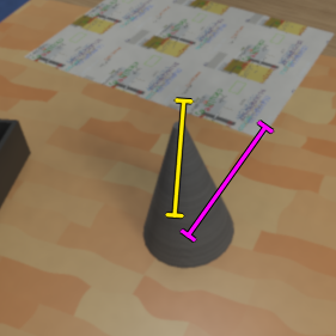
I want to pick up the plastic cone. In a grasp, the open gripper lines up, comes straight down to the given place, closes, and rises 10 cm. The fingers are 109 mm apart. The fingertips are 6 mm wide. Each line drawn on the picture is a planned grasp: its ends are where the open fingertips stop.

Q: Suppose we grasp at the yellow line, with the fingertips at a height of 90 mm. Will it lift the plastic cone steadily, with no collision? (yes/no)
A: yes
